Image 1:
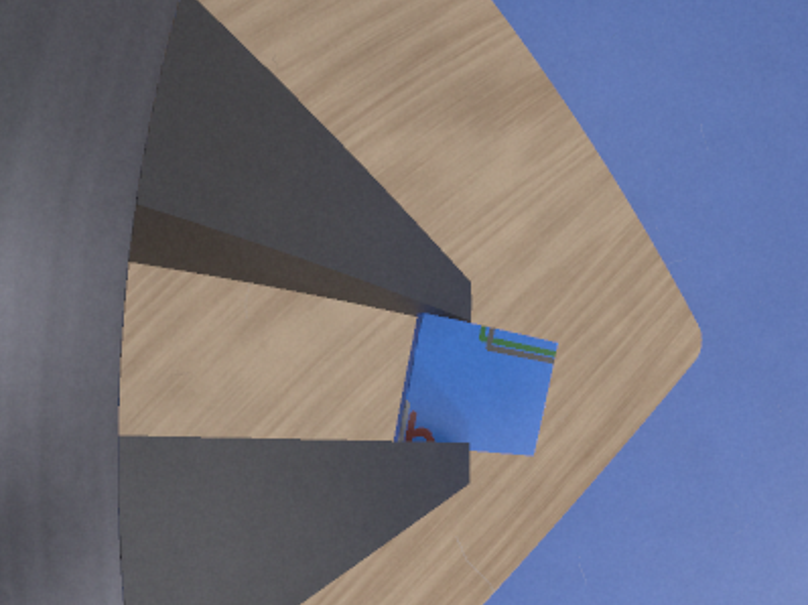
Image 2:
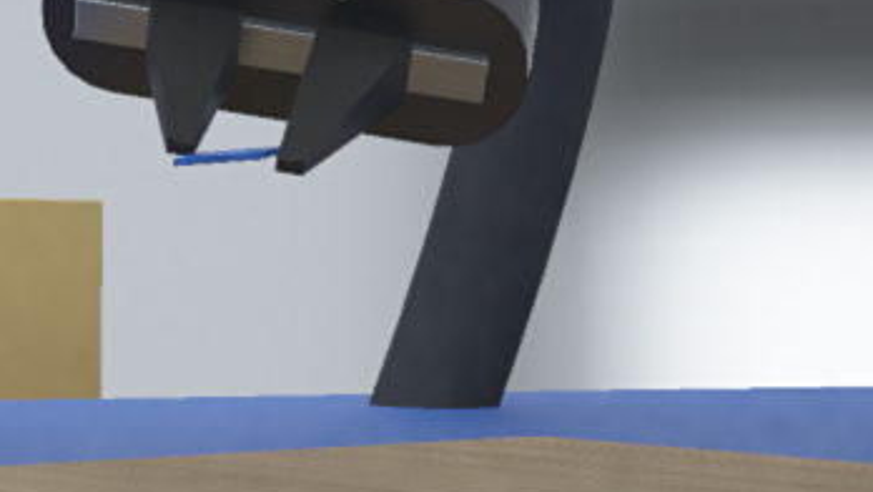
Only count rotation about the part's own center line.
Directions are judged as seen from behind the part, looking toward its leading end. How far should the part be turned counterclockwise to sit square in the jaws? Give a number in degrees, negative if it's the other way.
+14
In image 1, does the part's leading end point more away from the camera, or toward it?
away
